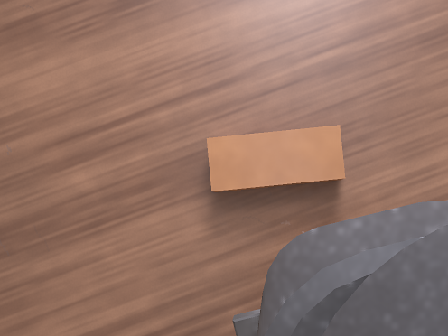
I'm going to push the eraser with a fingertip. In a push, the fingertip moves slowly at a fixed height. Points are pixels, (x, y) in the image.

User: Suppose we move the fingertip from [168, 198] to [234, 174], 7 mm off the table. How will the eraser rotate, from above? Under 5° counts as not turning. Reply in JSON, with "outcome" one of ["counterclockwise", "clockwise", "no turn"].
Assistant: {"outcome": "no turn"}

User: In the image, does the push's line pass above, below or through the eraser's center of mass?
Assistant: Through it
